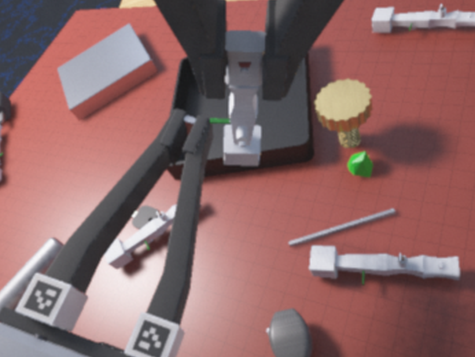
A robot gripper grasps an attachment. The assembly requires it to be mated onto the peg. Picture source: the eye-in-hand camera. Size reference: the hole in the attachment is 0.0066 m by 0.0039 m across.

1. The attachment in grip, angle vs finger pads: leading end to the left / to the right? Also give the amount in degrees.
0.0 degrees
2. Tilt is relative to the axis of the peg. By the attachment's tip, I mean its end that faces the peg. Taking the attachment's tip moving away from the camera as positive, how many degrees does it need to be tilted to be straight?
-6.9°
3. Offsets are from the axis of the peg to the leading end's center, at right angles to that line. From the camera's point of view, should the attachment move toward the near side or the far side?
Toward the far side.
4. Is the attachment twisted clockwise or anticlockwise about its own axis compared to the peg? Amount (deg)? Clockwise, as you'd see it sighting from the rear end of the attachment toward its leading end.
Anticlockwise, 16.5 degrees
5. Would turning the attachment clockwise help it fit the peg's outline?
Yes.
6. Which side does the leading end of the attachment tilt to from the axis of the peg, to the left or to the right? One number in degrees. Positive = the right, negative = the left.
1.4
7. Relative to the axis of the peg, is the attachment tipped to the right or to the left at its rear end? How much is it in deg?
Left, 1.4 degrees
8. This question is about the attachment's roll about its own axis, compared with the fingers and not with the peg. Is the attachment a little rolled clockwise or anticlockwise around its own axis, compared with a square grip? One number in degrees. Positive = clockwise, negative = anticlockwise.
0.0
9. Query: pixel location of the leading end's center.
[241, 152]
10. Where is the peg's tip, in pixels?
[189, 119]
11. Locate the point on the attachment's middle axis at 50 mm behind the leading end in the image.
[243, 100]
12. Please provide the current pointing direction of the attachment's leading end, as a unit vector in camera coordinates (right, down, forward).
[0.02, 0.34, 0.94]
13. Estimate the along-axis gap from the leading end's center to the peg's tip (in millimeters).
2.6 mm
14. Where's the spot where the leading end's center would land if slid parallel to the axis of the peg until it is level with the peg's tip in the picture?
[241, 154]
